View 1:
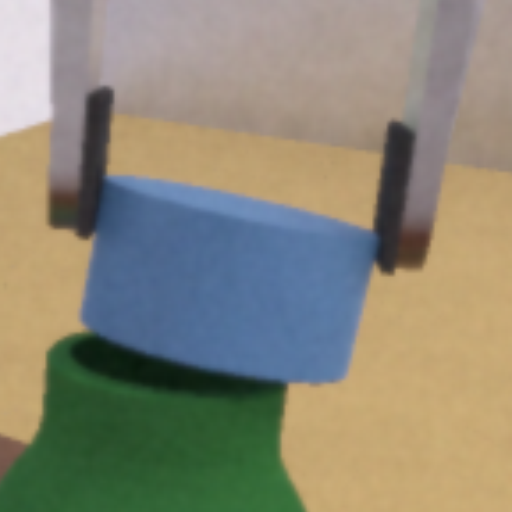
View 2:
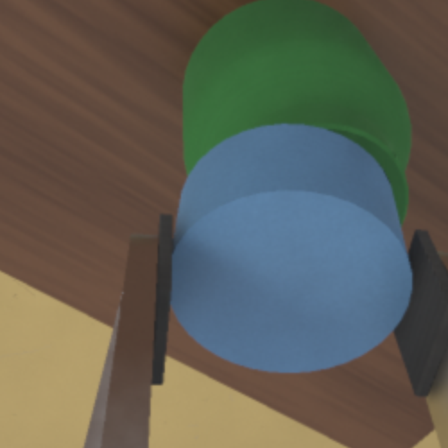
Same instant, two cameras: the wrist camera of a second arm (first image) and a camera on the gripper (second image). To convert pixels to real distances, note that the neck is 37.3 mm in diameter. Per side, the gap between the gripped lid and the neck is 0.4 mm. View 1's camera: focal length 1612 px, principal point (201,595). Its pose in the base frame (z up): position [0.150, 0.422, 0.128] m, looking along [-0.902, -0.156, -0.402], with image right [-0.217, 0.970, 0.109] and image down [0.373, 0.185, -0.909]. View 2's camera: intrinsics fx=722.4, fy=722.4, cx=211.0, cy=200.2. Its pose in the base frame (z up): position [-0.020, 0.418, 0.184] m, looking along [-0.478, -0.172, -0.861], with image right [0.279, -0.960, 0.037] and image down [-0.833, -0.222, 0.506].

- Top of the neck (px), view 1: (168,360)
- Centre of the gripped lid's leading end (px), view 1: (213,346)
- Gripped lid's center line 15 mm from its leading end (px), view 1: (234,247)
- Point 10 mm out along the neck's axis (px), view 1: (175,295)
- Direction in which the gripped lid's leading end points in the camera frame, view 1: [-0.21, 0.93, 0.31]
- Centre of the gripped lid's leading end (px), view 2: (285,216)
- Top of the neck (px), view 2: (316,210)
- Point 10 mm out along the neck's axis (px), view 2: (325,238)
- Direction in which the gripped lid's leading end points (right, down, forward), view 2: [0.07, -0.58, 0.81]
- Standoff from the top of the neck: 2.9 mm
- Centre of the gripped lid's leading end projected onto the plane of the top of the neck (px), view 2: (283,208)
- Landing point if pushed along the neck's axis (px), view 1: (211,365)
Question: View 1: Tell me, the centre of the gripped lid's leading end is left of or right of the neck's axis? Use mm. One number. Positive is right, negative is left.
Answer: 6.6
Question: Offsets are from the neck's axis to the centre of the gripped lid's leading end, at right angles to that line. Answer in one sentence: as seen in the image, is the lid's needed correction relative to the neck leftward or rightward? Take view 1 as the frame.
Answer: Its needed correction is leftward.
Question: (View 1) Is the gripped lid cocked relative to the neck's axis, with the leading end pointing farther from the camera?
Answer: No
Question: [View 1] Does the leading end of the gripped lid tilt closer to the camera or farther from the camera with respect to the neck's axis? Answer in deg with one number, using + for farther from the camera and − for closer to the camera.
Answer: -5.6
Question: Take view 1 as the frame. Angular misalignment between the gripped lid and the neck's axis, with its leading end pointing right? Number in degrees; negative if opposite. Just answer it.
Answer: -5.5
